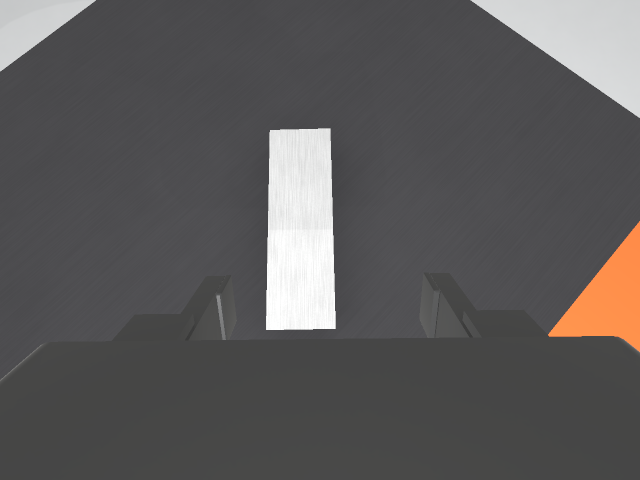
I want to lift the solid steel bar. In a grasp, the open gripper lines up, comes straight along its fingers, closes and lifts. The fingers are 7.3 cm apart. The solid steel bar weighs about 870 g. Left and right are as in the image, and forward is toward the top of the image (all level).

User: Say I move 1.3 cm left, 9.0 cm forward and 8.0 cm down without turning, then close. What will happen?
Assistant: It swings in the fingers, since they grip too far from its center of mass.

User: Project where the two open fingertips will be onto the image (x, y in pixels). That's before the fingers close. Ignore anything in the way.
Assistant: [253, 172] and [362, 170]

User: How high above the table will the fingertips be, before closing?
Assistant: 1.1 cm

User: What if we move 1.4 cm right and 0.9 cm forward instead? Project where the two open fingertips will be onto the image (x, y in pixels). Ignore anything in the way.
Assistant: [270, 275] and [455, 273]

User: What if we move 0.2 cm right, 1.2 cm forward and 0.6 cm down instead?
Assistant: [244, 271] and [420, 268]

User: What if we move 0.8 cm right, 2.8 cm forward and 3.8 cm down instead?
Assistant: [272, 248] and [414, 246]

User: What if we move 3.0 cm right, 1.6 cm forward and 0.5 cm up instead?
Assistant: [310, 255] and [499, 252]

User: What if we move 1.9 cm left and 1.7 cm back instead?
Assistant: [181, 342] and [373, 340]

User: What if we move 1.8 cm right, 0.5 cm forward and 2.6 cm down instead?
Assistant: [286, 291] and [444, 289]

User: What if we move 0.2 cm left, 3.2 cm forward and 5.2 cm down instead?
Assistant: [258, 248] and [390, 246]
